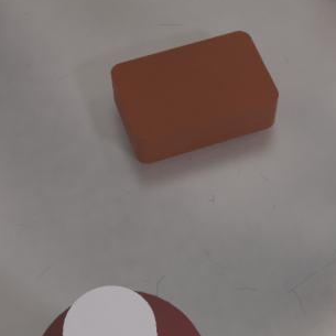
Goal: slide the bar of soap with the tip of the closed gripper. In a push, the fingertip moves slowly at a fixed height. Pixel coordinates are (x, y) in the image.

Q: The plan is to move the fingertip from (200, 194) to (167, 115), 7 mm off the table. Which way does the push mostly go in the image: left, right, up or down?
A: up

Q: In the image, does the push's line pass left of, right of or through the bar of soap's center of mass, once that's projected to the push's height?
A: Left of it

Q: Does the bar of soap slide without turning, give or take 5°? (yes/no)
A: no
